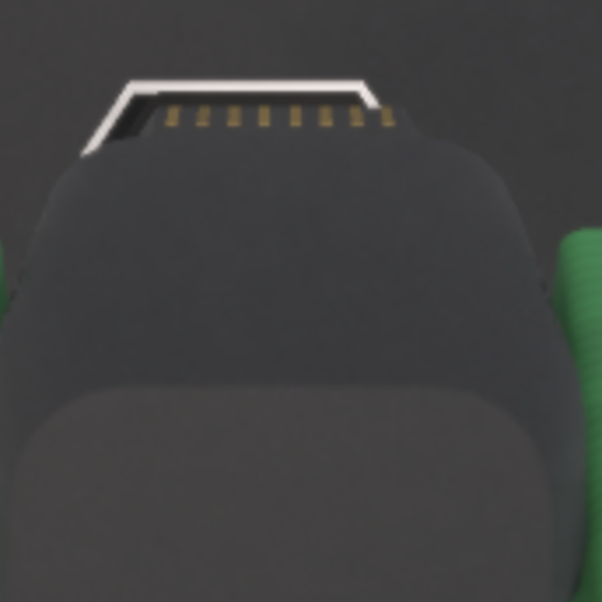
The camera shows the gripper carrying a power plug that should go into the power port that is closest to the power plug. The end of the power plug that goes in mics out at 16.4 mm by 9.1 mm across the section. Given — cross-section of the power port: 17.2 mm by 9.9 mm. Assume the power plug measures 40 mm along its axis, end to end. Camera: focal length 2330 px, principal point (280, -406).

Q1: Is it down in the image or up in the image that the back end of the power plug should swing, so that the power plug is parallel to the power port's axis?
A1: up
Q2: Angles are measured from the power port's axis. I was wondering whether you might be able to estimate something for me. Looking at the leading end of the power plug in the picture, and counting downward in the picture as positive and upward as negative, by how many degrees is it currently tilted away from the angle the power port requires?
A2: -8.7°
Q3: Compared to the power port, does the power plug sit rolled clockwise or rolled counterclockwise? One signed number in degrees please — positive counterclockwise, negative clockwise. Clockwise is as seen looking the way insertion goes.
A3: -0.8
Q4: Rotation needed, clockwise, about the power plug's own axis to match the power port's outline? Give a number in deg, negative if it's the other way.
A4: -0.8
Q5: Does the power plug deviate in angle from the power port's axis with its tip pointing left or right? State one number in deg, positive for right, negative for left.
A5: -4.2
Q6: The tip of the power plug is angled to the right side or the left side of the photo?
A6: It is angled to the left side.
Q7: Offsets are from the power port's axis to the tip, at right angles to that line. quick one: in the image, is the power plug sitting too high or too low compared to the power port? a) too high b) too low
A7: a
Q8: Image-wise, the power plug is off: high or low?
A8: High
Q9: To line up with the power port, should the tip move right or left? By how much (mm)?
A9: left, 2.7 mm
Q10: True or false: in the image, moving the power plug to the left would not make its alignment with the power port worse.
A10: True
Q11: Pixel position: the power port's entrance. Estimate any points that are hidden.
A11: (246, 187)
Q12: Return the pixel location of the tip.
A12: (279, 202)
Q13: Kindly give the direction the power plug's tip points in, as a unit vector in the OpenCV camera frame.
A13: [0.00, -0.01, 1.00]
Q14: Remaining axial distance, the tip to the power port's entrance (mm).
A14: Hard to tell from nearly end-on: roughly 4 to 17 mm. A look from the side would help.
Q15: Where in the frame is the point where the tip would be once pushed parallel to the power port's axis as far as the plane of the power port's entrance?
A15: (297, 174)
